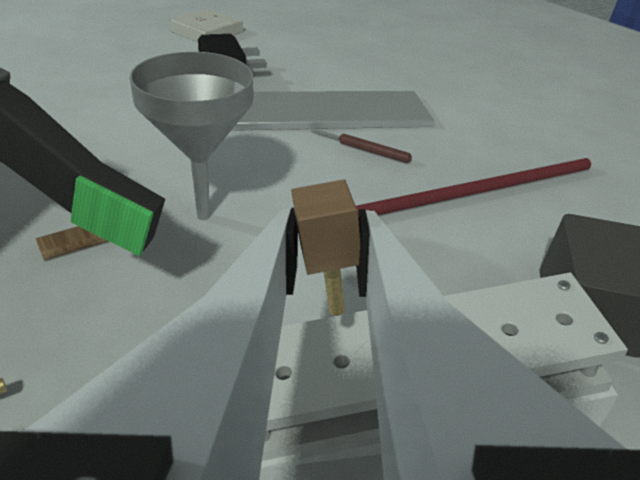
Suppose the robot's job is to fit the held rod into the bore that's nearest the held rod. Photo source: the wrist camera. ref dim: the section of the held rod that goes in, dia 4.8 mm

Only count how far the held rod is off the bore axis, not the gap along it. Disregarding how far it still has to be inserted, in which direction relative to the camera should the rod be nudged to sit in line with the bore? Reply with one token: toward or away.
toward
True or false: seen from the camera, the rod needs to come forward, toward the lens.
True
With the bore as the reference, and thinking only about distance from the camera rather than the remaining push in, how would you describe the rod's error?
Further from the camera than the target
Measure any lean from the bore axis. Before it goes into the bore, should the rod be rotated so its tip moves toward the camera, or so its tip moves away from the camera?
It should be rotated so its tip moves away from the camera.
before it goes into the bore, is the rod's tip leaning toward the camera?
yes
